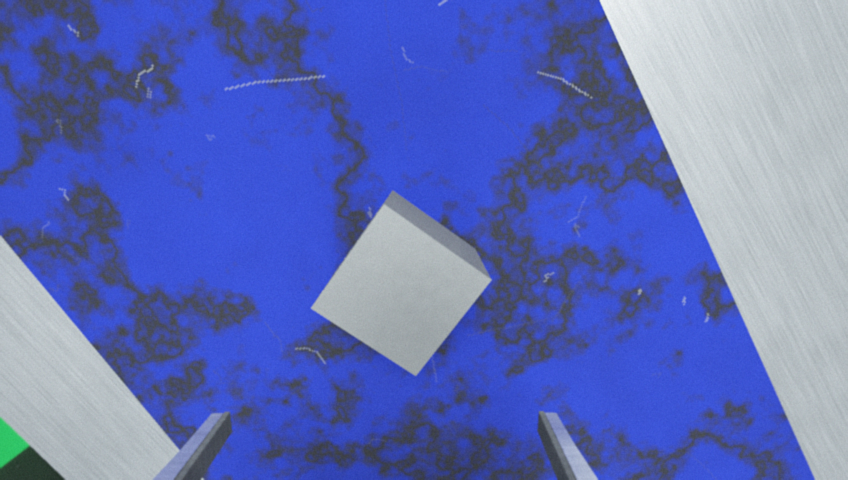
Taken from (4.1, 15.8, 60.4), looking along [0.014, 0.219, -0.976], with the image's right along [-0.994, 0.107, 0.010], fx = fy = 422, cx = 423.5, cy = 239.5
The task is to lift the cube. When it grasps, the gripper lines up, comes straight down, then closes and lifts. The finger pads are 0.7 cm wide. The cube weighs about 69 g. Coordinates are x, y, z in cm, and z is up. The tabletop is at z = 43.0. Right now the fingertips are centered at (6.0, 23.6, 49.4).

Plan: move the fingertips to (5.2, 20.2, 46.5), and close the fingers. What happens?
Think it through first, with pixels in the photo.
Open fingertips: (268, 278) and (530, 278)
Their height above the table: 3.5 cm
Way in: clear.
The fingers overlap it by 0.8 cm from their tips.
Width at the pads: 5.5 cm
Once gripped, the pads press on it about 15° from head-on.
Weight: about 69 g
Center of mass: (403, 274), 0.4 cm horizontally from the middle of where it's gripped
The pads can hold that.
Answer: It's held firmly, and lifts cleanly.

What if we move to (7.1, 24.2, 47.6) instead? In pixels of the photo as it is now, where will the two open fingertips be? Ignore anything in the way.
(223, 405) and (489, 405)

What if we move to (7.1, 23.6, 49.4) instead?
(192, 425) and (497, 424)

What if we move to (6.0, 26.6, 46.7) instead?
(280, 446) and (521, 445)

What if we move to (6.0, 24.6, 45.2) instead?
(283, 374) and (509, 374)

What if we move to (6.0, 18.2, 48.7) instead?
(203, 237) and (521, 238)
